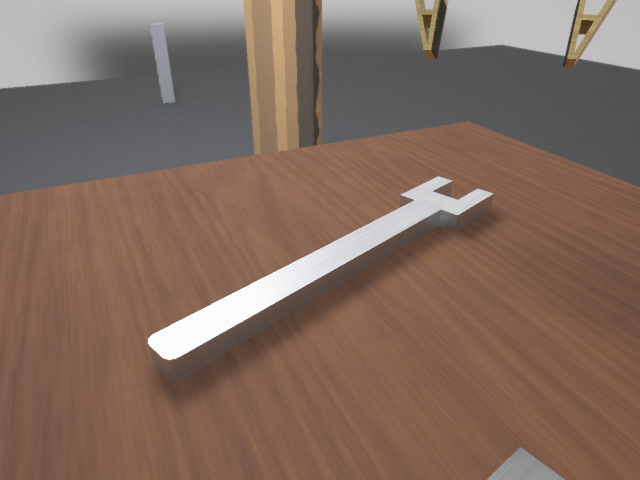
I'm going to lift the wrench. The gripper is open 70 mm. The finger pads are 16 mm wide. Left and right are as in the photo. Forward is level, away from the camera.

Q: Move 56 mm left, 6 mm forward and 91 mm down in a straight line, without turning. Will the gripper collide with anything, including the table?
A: Yes.
